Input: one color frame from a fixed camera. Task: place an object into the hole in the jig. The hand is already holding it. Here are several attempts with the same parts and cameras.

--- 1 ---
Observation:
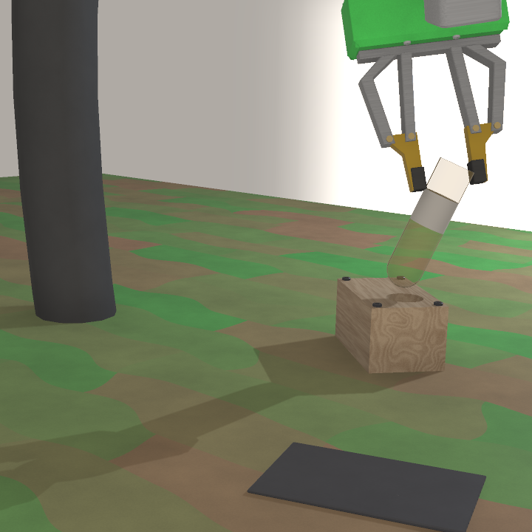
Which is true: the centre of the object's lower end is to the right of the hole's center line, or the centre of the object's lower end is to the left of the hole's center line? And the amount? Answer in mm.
left, 5.8 mm
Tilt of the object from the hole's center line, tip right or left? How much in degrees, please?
left, 23 degrees
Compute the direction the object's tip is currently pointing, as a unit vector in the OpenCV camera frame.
[-0.41, 0.89, 0.19]
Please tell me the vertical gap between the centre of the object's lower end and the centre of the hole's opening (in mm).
9.0 mm

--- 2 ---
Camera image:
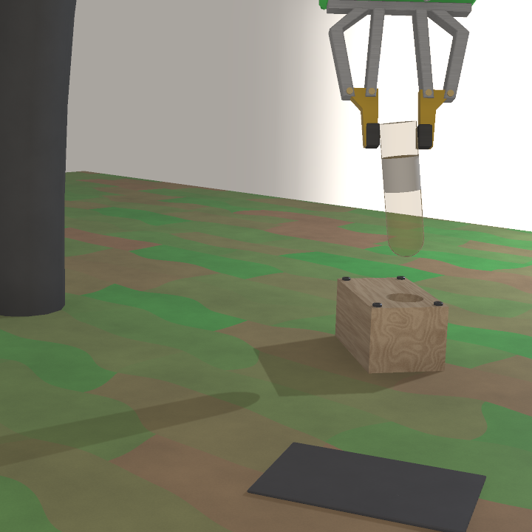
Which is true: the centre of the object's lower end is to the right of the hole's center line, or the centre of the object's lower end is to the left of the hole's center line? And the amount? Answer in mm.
right, 0.1 mm
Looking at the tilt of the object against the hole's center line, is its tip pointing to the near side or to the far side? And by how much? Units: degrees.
near side, 1 degree
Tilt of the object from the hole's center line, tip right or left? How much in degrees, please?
right, 7 degrees
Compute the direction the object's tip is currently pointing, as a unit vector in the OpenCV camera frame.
[0.10, 0.98, 0.17]
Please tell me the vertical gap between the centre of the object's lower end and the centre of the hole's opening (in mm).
29.6 mm

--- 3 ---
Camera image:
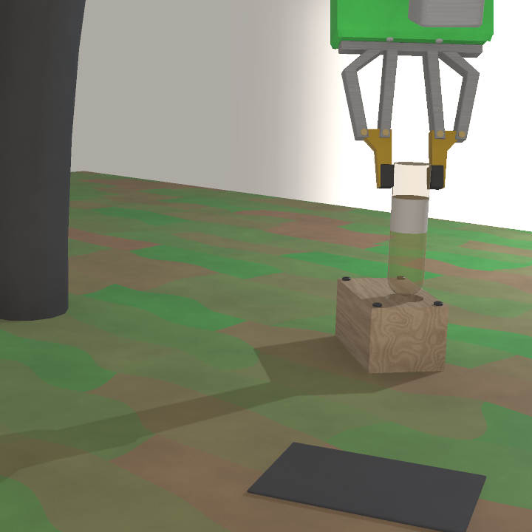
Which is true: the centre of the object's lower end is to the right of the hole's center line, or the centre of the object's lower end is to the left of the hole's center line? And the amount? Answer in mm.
left, 0.1 mm
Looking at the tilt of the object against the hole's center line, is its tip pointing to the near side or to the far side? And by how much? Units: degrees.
0 degrees
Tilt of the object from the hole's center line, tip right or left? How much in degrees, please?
0 degrees
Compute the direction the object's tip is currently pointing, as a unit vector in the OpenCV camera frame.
[-0.03, 0.98, 0.20]
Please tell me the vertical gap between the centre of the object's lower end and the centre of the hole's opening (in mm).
1.6 mm

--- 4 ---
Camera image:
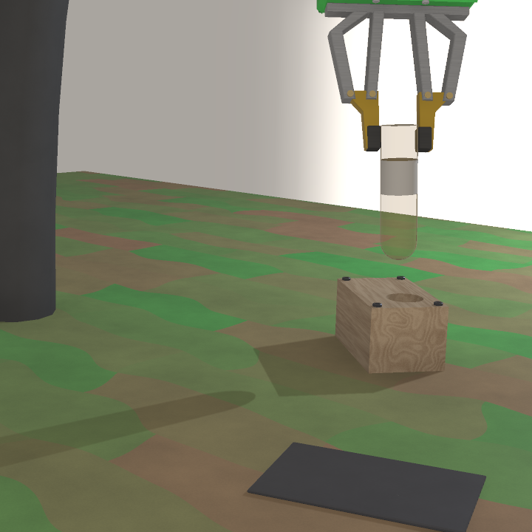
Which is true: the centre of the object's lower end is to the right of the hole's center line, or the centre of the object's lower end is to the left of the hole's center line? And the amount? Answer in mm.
left, 5.7 mm
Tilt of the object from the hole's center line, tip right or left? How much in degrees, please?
right, 3 degrees
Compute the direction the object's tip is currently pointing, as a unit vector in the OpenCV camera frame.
[0.02, 0.98, 0.20]
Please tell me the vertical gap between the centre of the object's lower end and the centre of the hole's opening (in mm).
27.4 mm
